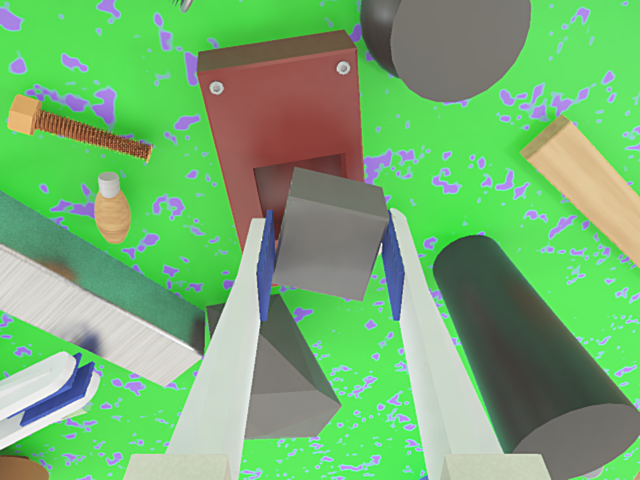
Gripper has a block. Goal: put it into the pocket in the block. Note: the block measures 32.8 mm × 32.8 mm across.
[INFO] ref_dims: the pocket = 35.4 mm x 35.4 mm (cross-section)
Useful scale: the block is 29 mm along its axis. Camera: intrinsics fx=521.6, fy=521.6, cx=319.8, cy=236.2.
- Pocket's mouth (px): (304, 199)
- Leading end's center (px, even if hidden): (328, 215)
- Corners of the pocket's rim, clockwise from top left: (252, 168), (345, 152), (351, 227), (267, 241)
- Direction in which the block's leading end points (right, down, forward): [0.02, -0.45, 0.89]
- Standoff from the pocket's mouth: 14 mm
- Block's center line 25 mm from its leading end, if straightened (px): (340, 257)
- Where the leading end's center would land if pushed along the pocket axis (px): (322, 196)
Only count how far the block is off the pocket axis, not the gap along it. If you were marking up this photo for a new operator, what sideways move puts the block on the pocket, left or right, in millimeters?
Left, 7 mm
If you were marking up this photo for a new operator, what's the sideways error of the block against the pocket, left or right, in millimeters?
Right, 7 mm
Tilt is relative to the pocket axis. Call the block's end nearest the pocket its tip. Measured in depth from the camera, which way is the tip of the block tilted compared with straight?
Away from the camera
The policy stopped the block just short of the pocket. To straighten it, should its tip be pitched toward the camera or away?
Its tip should be pitched toward the camera.
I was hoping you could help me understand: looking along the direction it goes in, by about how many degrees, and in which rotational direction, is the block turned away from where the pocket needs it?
20° clockwise
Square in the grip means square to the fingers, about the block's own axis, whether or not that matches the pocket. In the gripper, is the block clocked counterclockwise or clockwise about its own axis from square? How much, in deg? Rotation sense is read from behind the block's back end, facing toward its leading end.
Clockwise, 13°
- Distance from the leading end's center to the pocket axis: 7 mm
